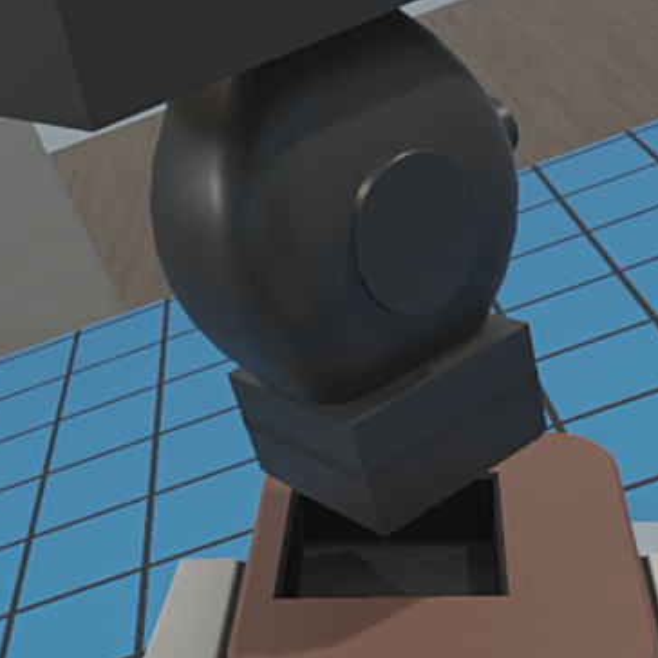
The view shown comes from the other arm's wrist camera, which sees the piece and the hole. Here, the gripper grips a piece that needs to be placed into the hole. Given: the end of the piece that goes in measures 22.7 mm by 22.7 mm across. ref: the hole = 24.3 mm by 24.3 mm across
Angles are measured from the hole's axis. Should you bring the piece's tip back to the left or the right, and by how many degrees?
The left, 11°
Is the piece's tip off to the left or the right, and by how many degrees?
The right, 11°
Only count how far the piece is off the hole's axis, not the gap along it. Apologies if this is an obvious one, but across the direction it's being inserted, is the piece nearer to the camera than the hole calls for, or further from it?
nearer
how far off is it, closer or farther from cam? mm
closer, 2.4 mm
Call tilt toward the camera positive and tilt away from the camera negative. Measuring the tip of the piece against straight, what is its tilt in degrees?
+2°
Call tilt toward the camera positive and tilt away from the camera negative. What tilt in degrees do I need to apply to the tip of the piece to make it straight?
-2°
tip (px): [402, 457]
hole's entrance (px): [393, 530]
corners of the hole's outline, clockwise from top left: [298, 477], [493, 474], [503, 592], [278, 595]
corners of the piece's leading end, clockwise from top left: [270, 476], [416, 391], [541, 437], [385, 536]
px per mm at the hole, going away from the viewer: 4.8
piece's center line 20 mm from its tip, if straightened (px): [395, 279]
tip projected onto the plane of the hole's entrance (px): [405, 542]
